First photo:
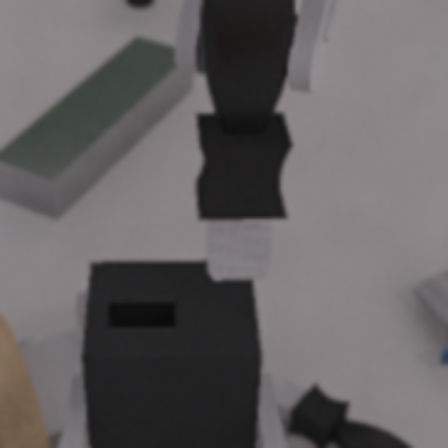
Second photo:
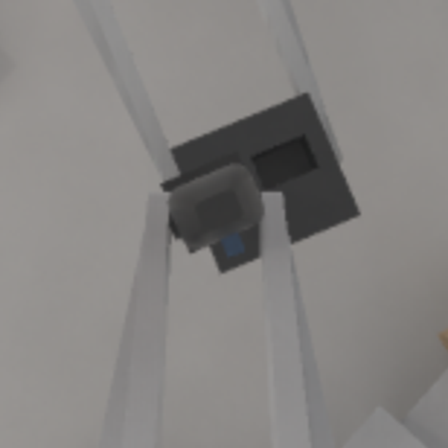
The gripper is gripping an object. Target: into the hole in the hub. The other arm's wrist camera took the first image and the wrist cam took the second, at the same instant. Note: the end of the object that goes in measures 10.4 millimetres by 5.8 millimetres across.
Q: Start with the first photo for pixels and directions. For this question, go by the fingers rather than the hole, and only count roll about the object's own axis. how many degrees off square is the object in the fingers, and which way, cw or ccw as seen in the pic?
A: 23° ccw
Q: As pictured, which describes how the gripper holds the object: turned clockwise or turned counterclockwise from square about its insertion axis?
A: It's held turned counterclockwise from square.
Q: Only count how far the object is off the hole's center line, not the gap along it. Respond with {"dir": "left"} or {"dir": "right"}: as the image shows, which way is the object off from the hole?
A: {"dir": "right"}
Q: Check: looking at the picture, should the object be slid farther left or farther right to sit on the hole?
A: Farther left
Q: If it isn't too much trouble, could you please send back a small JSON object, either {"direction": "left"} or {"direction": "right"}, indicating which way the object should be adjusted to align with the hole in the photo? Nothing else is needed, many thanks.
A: {"direction": "left"}
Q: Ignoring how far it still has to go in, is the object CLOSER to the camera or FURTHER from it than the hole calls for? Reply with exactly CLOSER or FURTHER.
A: FURTHER
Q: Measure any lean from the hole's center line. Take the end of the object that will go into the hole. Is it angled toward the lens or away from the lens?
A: Toward the lens
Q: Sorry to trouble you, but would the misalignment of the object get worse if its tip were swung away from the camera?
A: No
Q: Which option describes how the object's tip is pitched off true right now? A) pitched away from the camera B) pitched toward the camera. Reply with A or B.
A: B
